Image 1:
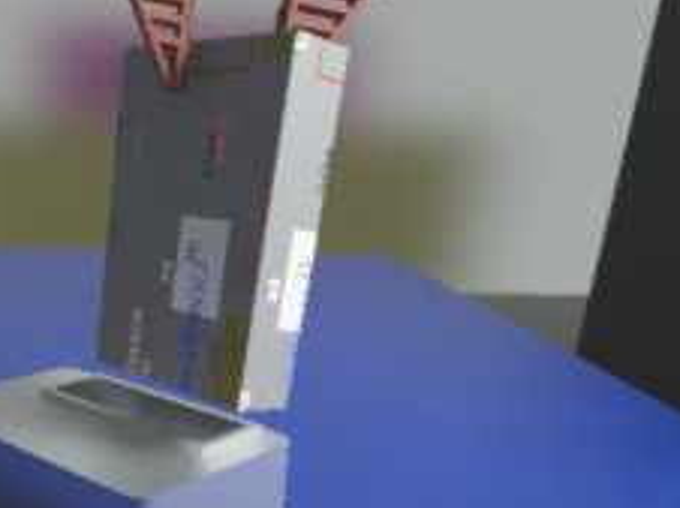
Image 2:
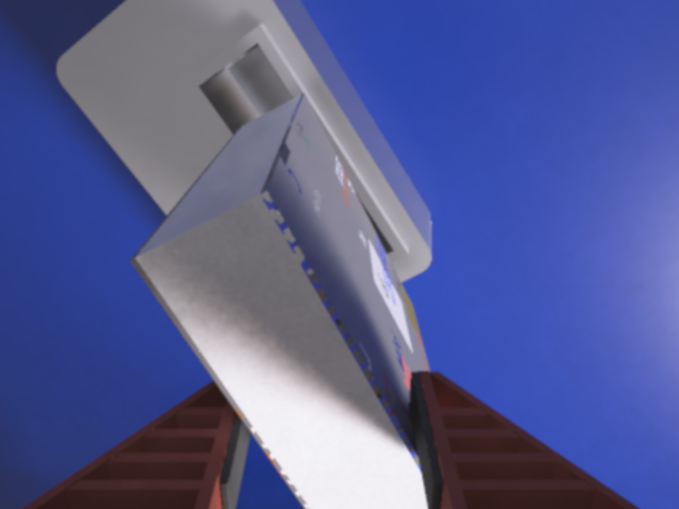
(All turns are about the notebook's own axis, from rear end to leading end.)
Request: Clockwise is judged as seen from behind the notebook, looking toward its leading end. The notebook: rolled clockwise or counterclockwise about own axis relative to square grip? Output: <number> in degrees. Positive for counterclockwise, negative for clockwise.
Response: 27
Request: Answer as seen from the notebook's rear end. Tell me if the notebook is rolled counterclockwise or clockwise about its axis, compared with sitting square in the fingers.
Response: Counterclockwise
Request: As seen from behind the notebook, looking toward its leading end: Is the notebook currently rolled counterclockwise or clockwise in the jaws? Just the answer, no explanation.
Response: Counterclockwise
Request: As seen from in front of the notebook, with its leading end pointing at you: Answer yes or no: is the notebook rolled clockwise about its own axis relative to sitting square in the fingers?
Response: Yes
